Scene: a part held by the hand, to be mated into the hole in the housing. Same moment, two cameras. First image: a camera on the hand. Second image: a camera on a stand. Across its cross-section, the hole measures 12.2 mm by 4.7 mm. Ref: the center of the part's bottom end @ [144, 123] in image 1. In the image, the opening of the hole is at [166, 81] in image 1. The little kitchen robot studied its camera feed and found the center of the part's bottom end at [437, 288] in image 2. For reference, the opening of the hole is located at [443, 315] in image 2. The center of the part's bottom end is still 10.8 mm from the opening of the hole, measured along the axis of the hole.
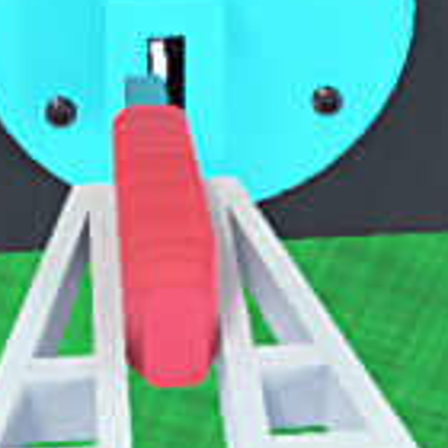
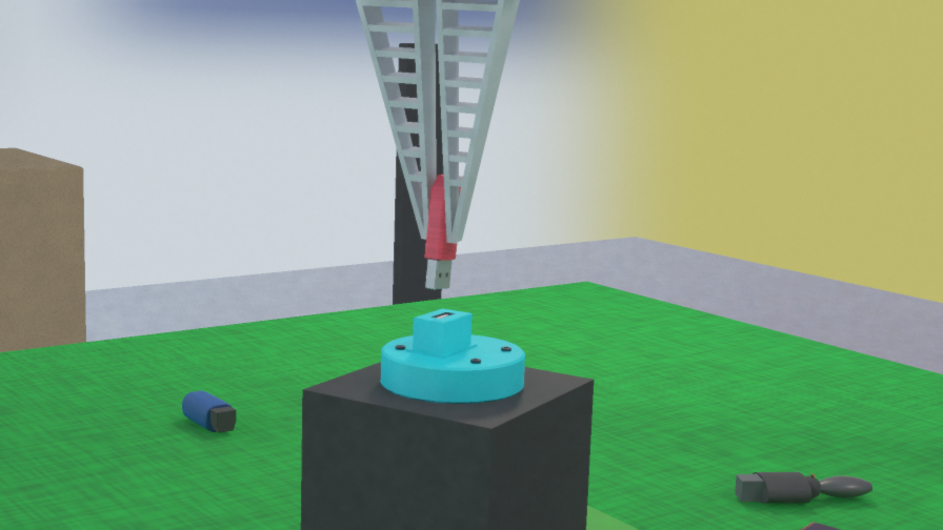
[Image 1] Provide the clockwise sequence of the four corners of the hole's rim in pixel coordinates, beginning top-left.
[146, 36], [185, 35], [186, 125], [148, 127]

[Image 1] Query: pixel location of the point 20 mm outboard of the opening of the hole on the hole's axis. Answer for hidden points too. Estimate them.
[178, 166]

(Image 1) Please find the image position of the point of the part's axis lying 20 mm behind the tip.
[155, 199]

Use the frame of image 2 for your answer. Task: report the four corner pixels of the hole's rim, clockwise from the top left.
[430, 317], [445, 311], [455, 313], [440, 318]

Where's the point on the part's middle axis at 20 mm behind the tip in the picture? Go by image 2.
[442, 239]

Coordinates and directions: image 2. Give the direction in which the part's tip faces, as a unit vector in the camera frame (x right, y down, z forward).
[-0.10, 0.99, 0.09]

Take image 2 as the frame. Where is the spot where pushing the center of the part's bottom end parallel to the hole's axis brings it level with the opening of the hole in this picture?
[436, 314]

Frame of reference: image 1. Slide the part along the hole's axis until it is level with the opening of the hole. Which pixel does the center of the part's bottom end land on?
[139, 80]

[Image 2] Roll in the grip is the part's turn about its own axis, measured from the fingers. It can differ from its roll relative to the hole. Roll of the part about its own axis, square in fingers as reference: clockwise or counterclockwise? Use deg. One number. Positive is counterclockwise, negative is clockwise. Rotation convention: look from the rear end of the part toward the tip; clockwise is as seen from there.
0

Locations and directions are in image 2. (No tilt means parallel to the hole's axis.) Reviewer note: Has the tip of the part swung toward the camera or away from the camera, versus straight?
The tip has swung 5° toward the camera.

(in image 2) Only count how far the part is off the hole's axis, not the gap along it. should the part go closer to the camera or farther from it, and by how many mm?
closer to the camera, 2.0 mm

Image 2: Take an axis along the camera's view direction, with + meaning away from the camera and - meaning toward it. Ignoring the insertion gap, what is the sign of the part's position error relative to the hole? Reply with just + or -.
+

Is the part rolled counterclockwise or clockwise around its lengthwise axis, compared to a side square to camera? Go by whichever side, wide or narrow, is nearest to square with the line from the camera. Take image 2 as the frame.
clockwise

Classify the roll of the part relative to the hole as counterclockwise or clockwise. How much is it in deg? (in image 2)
0°

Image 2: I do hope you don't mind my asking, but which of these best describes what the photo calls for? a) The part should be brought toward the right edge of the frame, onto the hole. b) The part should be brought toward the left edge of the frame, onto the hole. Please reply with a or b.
a

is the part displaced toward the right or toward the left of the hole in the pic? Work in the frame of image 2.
toward the left
